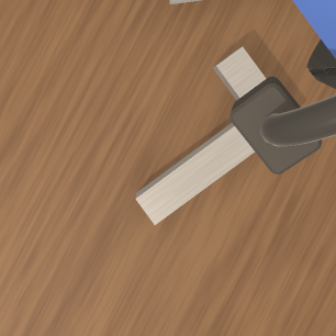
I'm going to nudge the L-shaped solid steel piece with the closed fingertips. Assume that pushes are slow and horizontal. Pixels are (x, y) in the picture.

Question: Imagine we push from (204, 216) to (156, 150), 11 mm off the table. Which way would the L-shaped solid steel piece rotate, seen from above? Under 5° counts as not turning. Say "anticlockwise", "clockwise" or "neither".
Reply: clockwise
